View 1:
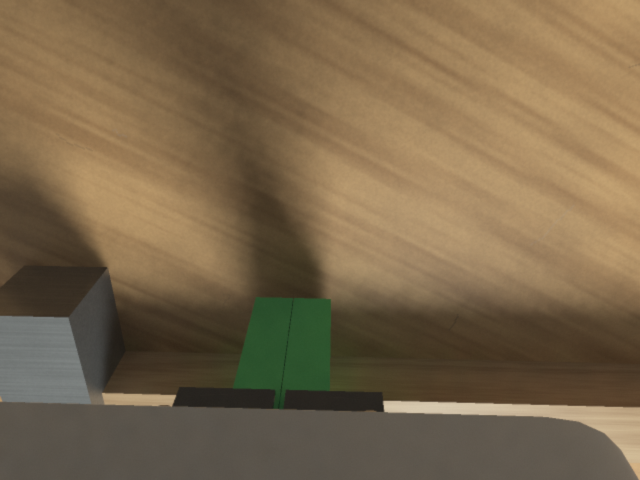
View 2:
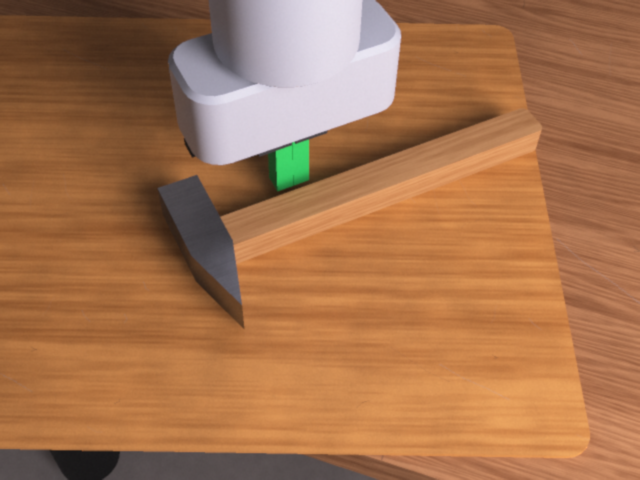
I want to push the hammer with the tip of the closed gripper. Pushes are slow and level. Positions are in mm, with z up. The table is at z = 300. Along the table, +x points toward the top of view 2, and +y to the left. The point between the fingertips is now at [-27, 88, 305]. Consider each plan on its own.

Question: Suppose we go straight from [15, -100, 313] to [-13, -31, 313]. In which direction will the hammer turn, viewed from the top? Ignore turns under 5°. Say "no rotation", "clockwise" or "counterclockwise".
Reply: no rotation

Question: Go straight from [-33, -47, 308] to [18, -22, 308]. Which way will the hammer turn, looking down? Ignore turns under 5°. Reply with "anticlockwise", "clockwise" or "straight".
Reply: anticlockwise

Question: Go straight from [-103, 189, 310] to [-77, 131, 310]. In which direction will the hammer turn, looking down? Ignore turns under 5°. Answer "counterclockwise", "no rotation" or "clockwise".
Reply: no rotation

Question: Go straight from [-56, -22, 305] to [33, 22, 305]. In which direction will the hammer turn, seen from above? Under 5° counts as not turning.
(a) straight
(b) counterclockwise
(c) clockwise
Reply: b

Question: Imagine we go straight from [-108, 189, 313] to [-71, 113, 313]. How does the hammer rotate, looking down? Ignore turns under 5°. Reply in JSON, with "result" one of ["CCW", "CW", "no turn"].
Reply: {"result": "no turn"}

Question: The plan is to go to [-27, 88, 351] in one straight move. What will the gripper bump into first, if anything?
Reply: Nothing

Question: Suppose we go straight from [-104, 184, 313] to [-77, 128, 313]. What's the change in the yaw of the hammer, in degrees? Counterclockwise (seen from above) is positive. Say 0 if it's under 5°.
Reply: 0

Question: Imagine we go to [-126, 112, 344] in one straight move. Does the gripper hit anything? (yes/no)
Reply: yes

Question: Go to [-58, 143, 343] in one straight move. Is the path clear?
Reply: Yes
